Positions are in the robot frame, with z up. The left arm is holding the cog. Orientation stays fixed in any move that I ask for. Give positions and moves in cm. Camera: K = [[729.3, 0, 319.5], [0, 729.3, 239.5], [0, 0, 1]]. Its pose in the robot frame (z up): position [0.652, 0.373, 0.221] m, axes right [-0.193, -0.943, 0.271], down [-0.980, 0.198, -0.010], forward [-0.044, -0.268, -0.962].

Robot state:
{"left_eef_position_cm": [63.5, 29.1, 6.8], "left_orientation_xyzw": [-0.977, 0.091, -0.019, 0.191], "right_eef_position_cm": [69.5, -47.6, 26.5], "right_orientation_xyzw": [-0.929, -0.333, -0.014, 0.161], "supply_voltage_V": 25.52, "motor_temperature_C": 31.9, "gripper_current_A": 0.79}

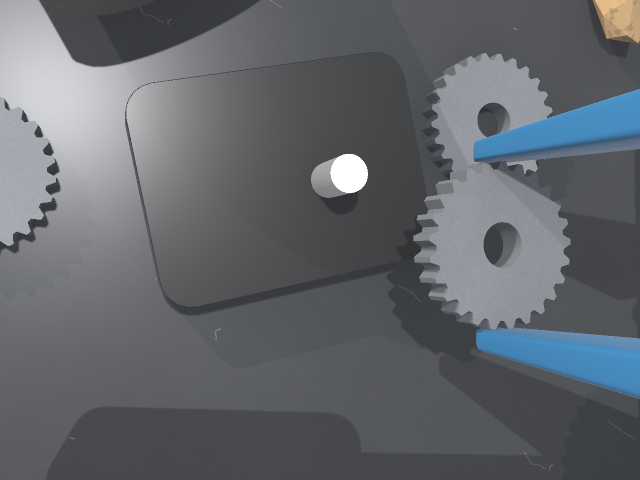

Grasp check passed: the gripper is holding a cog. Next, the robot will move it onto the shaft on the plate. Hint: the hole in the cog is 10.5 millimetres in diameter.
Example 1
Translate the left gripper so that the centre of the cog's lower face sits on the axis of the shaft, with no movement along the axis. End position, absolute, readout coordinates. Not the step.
[65.8, 31.8, 6.8]

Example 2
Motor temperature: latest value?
31.9 C
